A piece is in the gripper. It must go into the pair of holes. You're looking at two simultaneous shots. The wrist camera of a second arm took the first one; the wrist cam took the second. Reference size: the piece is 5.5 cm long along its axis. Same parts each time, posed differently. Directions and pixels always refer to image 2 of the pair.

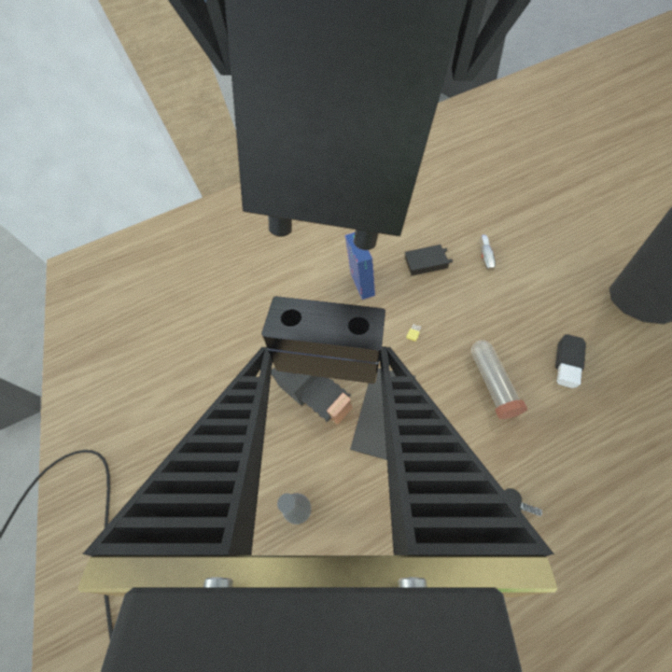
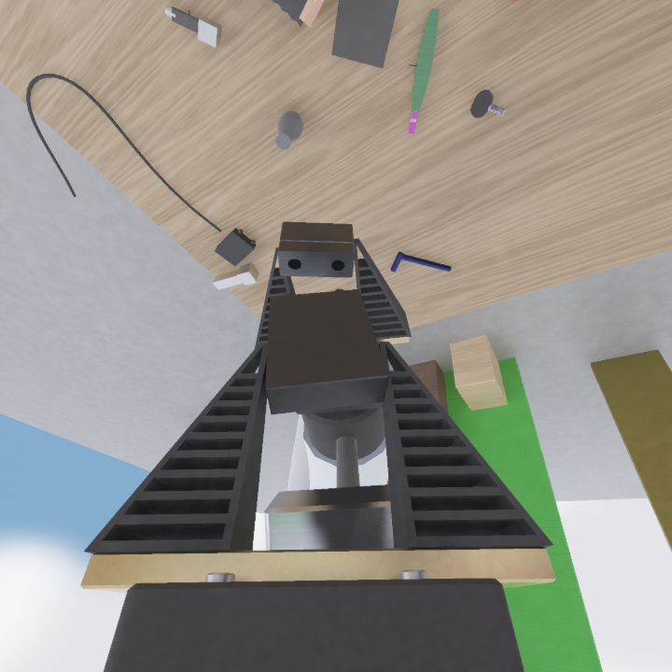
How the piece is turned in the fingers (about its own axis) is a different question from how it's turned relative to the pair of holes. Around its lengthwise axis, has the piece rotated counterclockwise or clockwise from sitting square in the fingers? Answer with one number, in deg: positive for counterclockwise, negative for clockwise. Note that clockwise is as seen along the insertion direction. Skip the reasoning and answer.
1

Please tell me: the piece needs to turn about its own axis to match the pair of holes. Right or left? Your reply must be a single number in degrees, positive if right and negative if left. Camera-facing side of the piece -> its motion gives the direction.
3

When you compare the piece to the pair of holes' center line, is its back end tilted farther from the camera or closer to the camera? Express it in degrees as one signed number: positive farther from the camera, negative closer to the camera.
-14

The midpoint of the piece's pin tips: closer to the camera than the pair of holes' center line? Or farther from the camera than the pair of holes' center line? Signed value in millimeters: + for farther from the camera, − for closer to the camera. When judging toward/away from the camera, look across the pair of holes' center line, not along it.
-6.0
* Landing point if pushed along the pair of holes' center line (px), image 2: [316, 254]
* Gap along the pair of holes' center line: 26.6 mm

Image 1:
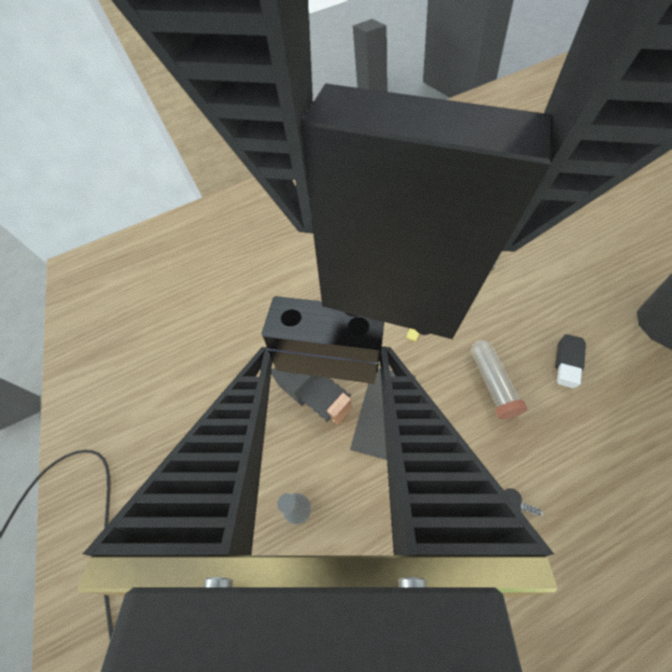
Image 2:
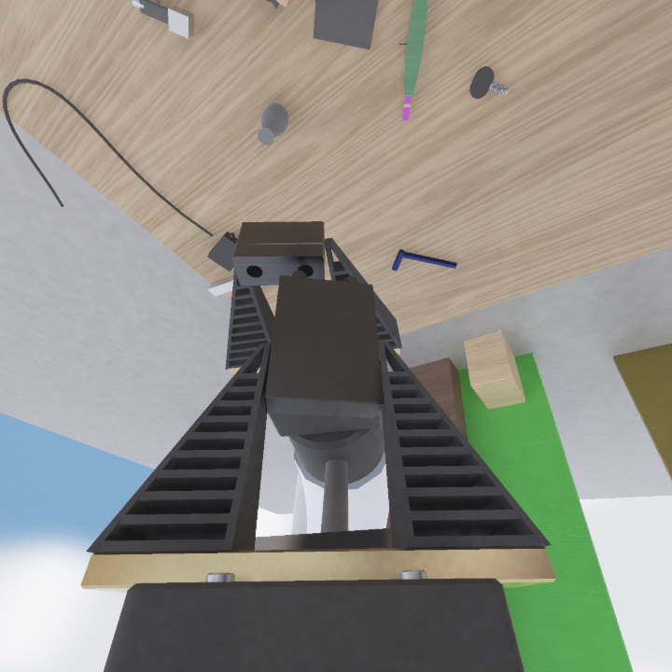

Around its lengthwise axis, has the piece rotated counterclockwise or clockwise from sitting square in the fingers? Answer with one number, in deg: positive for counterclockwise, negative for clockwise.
-9

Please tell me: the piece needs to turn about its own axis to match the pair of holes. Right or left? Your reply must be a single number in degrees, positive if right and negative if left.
-9

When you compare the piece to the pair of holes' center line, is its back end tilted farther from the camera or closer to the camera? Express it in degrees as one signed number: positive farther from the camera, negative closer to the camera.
3

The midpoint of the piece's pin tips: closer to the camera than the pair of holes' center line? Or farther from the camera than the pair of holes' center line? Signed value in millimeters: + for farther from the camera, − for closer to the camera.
-3.2
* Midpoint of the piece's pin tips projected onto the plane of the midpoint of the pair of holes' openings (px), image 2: [325, 269]
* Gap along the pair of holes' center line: 4.5 mm

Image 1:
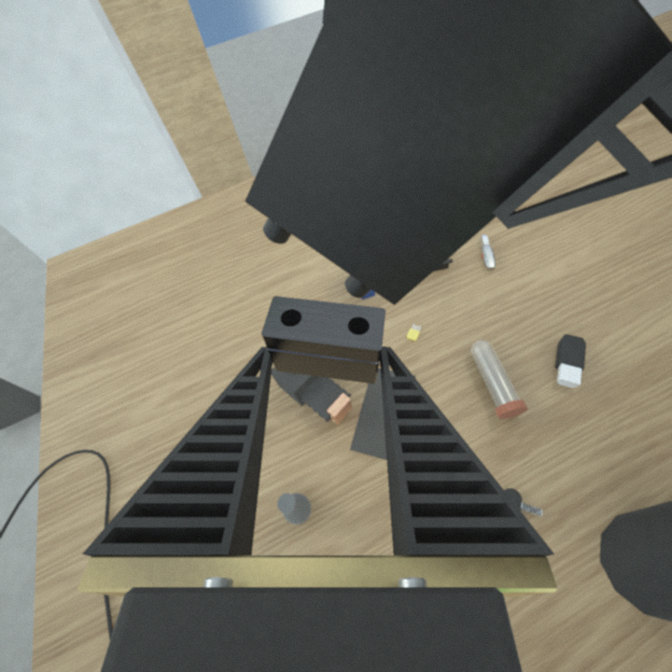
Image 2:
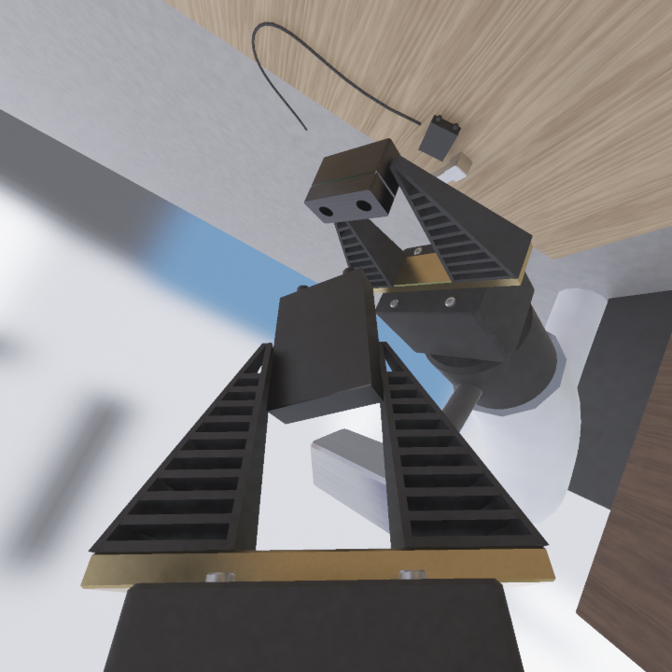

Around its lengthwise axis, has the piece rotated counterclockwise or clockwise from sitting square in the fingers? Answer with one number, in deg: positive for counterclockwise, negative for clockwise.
25

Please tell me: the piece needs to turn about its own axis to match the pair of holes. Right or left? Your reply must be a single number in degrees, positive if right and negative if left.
-8

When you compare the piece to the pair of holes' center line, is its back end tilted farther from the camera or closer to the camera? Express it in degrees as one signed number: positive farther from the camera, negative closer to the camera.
-31

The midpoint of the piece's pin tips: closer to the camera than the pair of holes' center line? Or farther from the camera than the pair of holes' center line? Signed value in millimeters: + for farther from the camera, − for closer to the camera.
2.9
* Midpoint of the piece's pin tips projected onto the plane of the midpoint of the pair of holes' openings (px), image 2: [352, 216]
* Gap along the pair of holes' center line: 29.9 mm

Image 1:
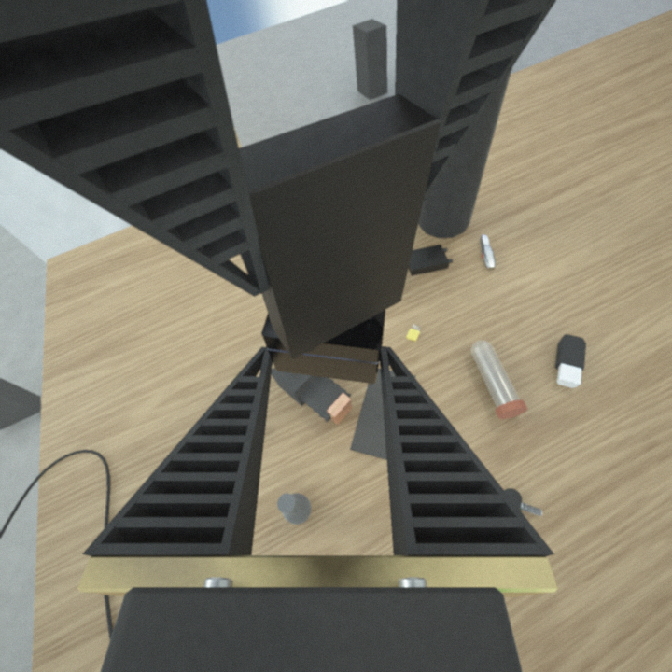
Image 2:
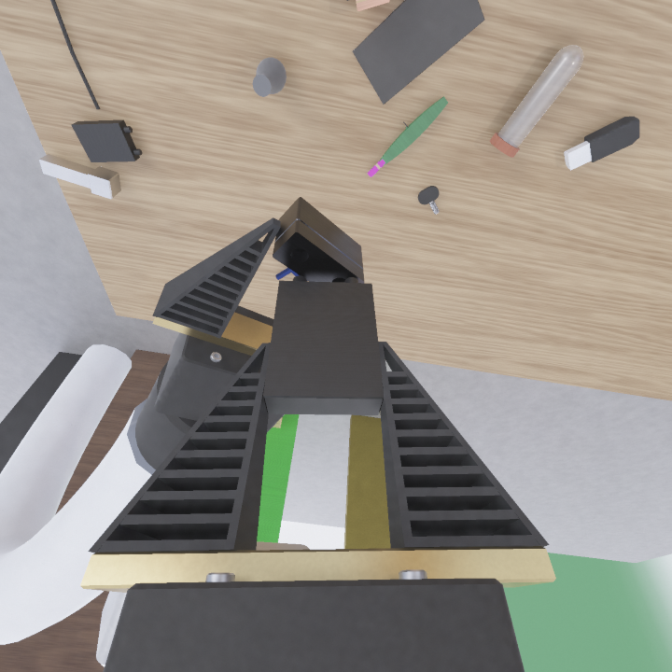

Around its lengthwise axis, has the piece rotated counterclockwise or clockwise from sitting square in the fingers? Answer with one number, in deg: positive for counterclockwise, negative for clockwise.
-3

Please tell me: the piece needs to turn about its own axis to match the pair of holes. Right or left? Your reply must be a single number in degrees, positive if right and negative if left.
41

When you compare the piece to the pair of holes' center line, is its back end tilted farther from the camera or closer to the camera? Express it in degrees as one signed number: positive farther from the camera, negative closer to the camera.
0

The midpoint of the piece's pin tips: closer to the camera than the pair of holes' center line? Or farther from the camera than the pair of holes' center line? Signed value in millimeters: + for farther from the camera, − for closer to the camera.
4.6
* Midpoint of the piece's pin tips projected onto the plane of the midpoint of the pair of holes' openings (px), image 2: [325, 279]
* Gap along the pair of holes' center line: 0.7 mm

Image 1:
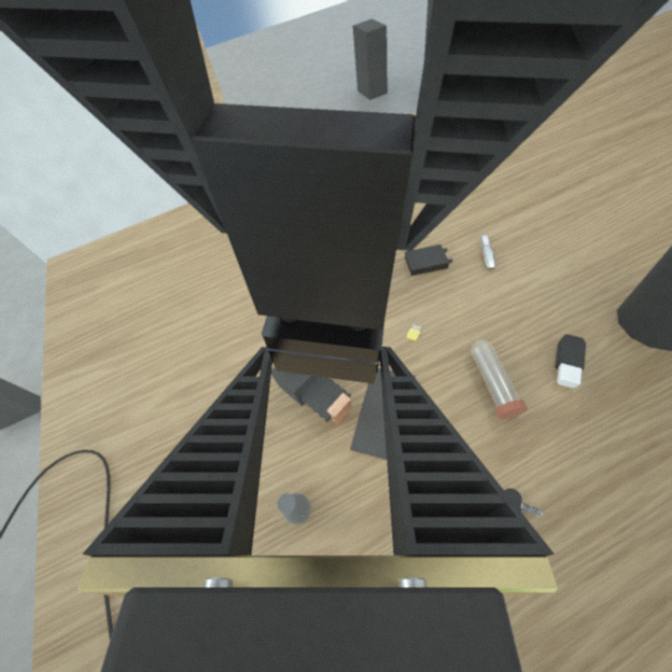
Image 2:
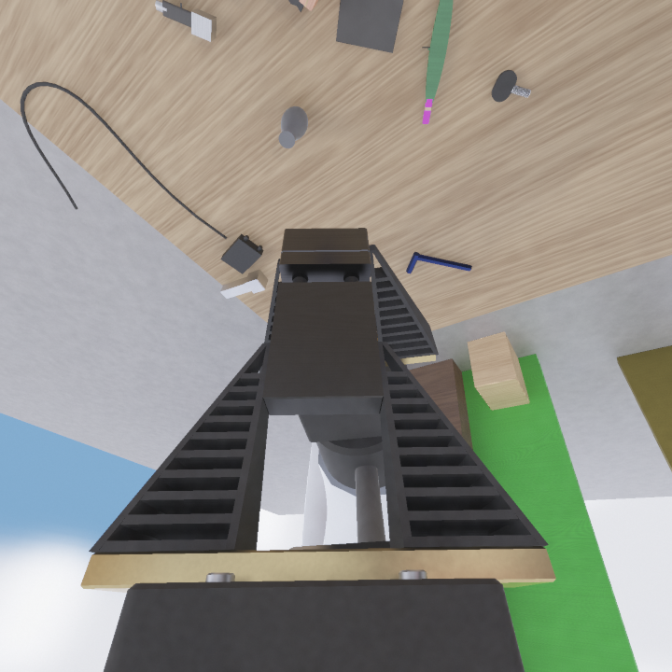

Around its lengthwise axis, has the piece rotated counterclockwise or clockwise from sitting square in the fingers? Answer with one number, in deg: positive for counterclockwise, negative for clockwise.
0

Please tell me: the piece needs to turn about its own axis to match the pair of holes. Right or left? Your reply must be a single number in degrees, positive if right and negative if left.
0

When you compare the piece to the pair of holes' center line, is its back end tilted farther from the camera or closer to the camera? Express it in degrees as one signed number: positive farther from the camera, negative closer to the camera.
0

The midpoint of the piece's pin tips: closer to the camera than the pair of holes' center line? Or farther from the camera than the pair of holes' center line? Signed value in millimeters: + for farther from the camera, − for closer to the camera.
0.0
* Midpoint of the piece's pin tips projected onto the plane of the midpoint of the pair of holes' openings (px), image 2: [325, 278]
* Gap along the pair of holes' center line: 1.1 mm

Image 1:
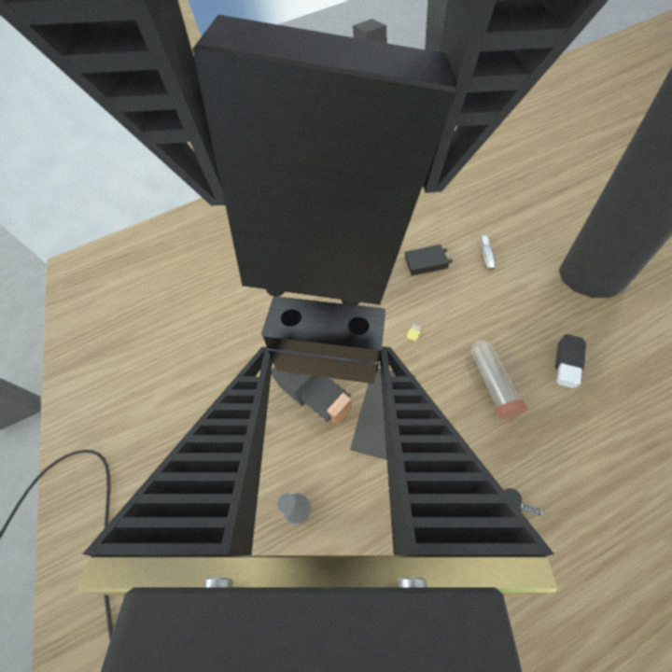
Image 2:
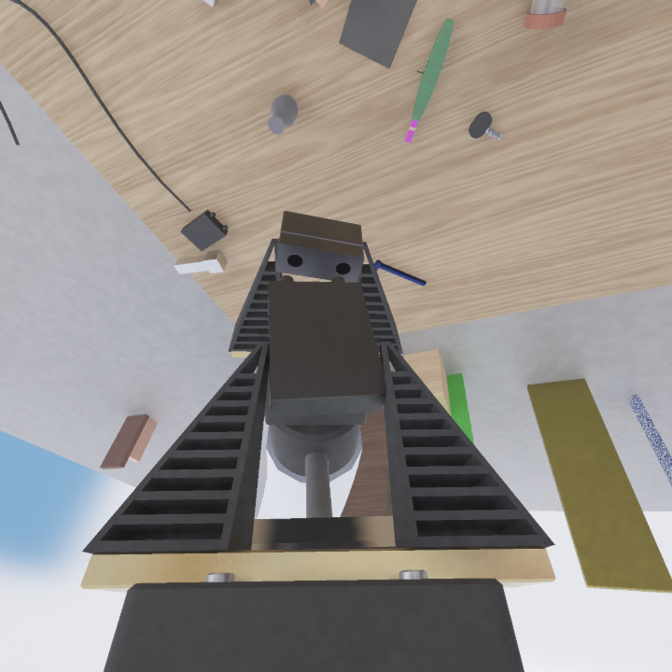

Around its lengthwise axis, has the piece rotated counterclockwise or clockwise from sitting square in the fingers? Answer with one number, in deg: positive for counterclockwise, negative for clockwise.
-9

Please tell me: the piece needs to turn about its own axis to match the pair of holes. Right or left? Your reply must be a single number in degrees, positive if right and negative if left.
4

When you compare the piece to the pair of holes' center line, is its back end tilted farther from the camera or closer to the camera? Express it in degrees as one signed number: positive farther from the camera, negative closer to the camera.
1

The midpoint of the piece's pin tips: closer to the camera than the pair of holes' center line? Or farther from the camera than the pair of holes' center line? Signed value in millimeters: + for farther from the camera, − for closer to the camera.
-1.4
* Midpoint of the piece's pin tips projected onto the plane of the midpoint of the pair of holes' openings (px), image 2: [313, 262]
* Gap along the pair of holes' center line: 10.9 mm
